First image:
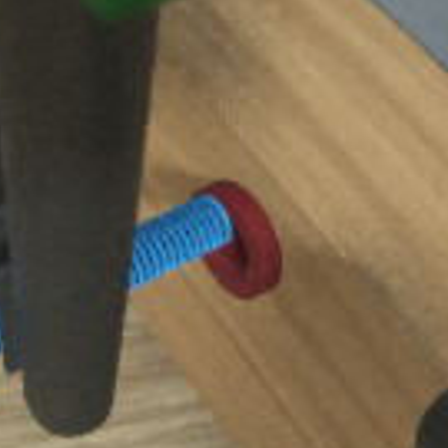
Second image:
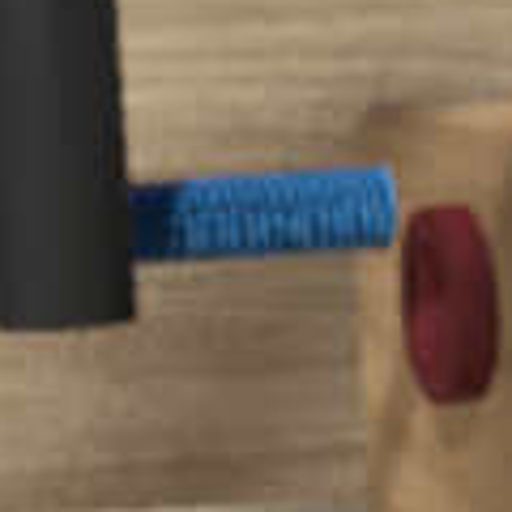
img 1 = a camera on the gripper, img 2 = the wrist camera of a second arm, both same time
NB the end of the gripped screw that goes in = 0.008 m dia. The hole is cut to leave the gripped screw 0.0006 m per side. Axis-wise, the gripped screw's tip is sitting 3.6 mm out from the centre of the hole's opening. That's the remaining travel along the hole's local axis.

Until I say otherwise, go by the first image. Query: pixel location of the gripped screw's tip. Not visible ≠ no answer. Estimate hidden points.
(215,218)

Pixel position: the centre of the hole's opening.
(223,245)

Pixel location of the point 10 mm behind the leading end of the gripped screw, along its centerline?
(156,246)

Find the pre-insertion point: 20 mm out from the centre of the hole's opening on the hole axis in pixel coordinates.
(111,301)

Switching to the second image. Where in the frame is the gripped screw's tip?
(385,207)

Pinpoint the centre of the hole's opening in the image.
(427,305)

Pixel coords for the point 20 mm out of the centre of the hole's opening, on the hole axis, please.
(210,325)

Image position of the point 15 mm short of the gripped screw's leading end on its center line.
(220,218)

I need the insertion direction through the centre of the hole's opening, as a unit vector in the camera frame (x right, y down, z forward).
[0.91, -0.07, 0.40]

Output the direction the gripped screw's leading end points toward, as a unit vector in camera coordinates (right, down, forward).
[0.91, -0.07, 0.40]

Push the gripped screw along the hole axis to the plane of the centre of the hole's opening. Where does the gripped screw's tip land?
(423,205)

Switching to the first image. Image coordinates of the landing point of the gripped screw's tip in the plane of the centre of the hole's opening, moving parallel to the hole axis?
(235,209)

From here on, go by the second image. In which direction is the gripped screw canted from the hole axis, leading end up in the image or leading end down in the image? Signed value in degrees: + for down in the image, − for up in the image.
0

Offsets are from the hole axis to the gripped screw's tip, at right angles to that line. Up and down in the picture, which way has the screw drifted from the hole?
Up
